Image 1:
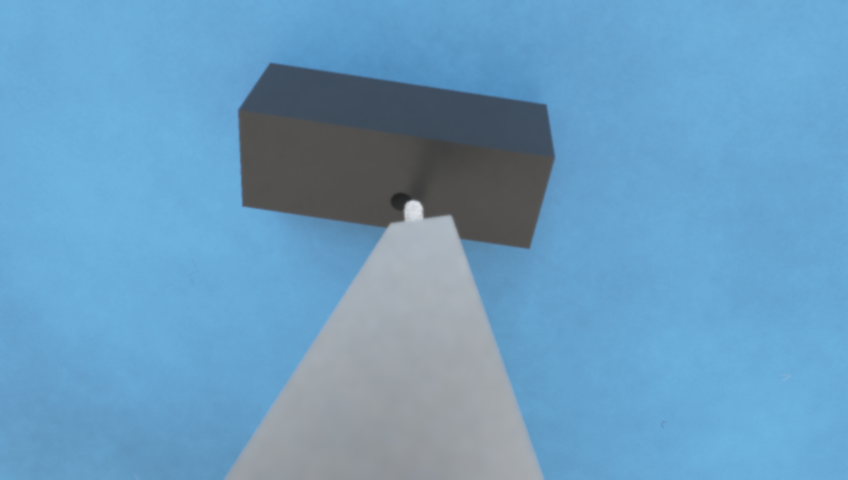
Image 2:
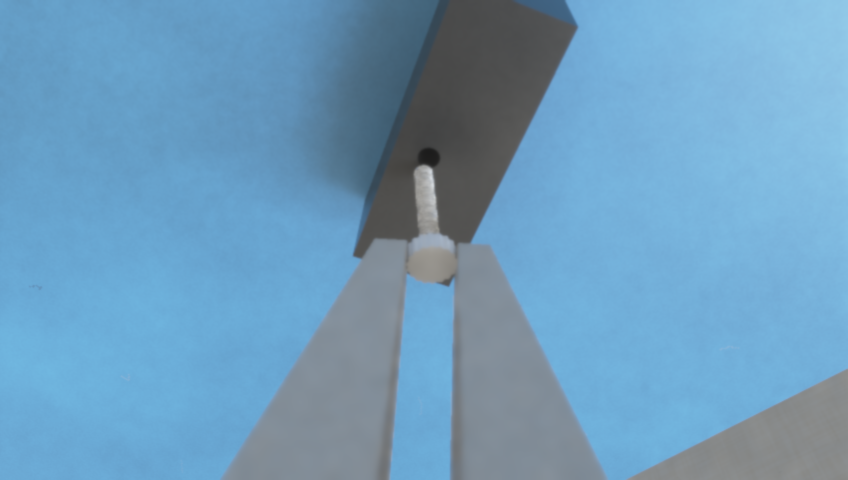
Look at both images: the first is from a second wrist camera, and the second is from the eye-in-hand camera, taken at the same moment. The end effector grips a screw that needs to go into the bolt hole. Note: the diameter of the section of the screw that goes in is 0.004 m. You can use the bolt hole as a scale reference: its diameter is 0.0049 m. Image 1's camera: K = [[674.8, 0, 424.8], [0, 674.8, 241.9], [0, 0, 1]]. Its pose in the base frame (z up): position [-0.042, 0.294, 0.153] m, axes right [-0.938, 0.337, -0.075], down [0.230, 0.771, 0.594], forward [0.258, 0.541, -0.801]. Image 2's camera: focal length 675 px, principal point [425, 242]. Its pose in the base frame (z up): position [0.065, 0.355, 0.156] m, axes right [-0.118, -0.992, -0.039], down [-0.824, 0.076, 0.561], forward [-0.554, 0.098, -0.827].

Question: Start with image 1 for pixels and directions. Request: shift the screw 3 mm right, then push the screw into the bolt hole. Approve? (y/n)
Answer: No. That move goes the wrong way. Swing the screw's rear end 5° left and 8° away from the camera, pivoting on its tip. Move the screw 3 mm left. Then push it straight in.
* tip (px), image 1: [413, 208]
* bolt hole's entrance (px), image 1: [401, 201]
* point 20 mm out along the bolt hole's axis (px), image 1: [391, 256]
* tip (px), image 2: [423, 172]
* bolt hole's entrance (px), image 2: [428, 158]
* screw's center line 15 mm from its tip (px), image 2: [427, 217]
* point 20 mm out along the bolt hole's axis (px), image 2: [425, 206]
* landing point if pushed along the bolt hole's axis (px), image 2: [423, 169]
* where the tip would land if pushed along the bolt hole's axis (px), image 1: [414, 204]
